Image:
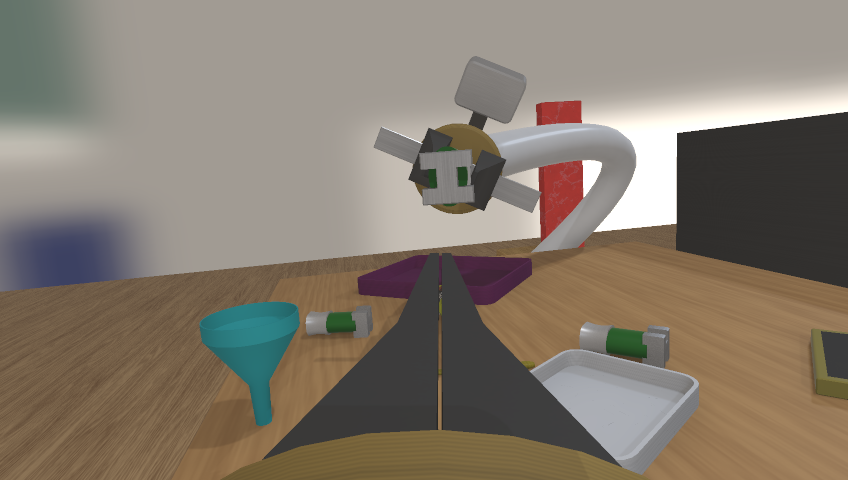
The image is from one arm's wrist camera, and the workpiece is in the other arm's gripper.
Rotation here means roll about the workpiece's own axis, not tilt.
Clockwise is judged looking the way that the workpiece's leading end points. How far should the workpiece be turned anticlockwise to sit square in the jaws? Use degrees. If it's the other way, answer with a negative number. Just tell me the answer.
26
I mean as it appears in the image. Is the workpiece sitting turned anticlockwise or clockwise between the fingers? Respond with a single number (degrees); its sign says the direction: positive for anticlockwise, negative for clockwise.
26
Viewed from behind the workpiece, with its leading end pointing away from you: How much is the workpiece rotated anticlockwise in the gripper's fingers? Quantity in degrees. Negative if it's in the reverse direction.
-26
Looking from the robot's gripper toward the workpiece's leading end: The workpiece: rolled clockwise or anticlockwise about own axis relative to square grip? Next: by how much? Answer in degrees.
Clockwise, 26°
